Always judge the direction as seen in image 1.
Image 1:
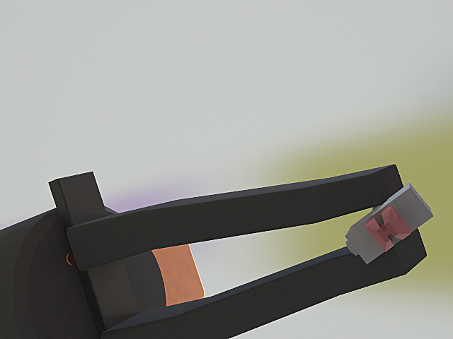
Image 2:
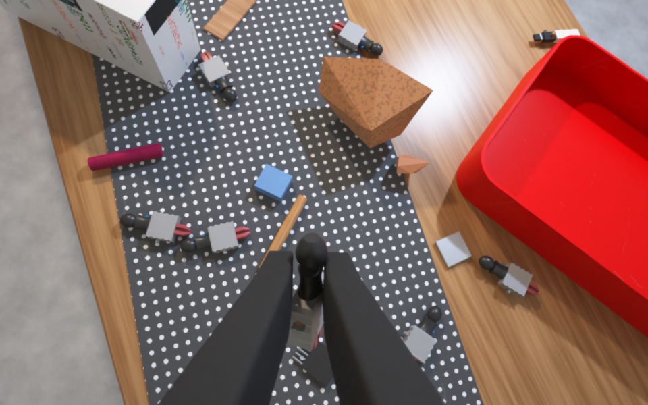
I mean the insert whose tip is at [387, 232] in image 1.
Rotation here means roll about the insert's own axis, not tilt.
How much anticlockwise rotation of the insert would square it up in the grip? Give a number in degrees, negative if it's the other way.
-19
